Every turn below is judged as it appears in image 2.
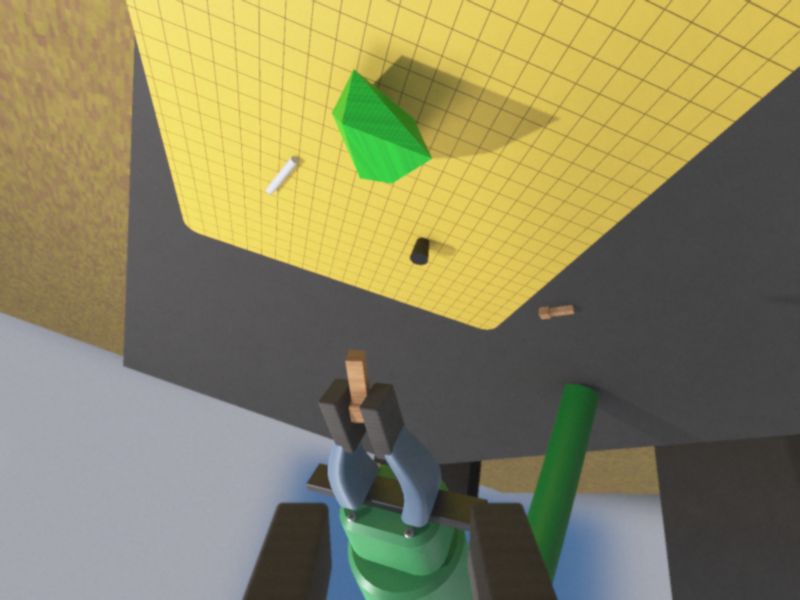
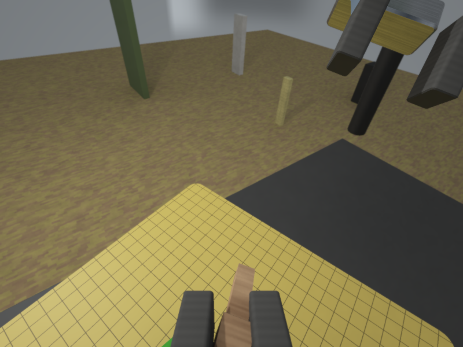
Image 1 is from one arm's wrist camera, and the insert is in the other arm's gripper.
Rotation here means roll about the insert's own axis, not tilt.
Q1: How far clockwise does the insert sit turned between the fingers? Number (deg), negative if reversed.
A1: 16
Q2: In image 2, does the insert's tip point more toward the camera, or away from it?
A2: Away
